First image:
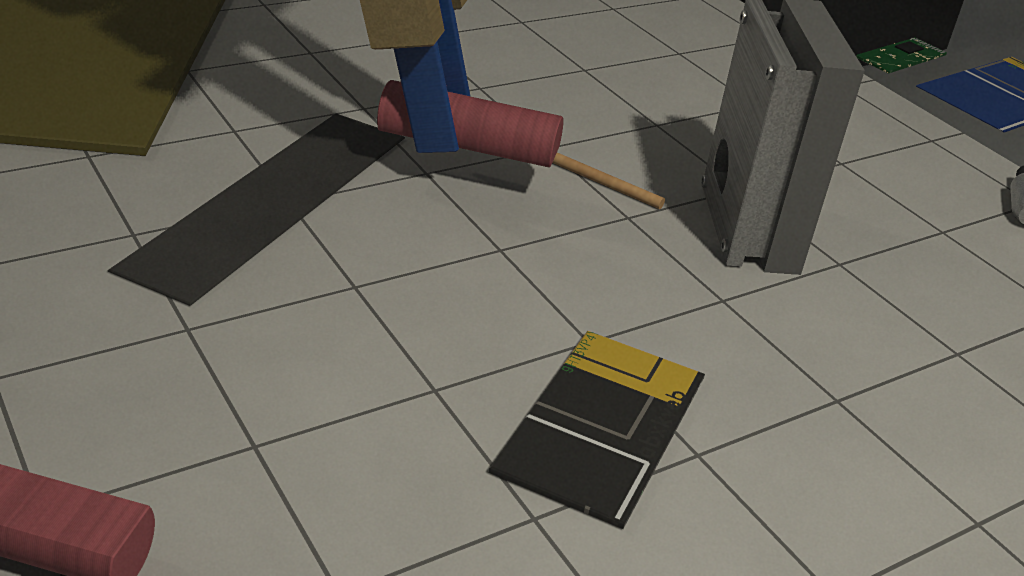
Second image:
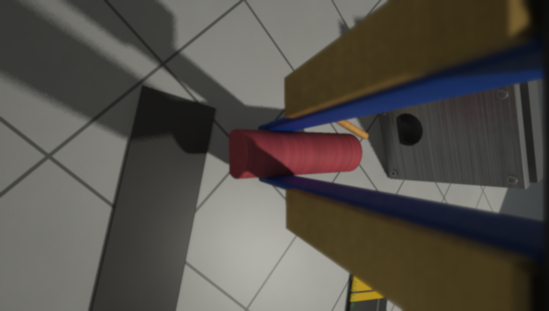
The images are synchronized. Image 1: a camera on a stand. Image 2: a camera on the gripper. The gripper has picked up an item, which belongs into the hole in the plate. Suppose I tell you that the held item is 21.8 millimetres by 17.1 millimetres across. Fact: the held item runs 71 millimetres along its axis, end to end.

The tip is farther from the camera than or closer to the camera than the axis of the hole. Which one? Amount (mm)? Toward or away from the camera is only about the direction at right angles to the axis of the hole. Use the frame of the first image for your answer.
closer, 0.4 mm
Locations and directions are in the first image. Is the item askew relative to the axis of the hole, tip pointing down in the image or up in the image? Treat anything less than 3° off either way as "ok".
down
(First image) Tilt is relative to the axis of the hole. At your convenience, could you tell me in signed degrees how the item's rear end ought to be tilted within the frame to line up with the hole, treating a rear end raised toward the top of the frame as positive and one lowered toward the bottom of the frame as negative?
-8°
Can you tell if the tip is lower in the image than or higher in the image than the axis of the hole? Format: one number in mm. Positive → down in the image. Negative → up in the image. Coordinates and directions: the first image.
-4.7
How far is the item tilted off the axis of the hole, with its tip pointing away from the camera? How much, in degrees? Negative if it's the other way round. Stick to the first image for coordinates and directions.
-13
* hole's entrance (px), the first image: (720, 168)
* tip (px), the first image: (557, 143)
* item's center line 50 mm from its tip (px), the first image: (435, 117)
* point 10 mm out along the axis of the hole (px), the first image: (695, 166)
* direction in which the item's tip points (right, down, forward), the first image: [0.97, 0.23, -0.12]
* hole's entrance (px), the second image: (406, 129)
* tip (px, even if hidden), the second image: (347, 152)
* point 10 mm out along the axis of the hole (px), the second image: (397, 133)
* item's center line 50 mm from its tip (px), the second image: (274, 153)
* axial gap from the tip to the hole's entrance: 66.1 mm
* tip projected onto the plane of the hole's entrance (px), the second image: (411, 126)
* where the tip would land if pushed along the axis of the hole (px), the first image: (721, 156)
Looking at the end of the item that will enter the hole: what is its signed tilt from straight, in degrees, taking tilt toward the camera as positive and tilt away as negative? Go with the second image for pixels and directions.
-5°
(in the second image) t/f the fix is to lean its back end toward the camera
false
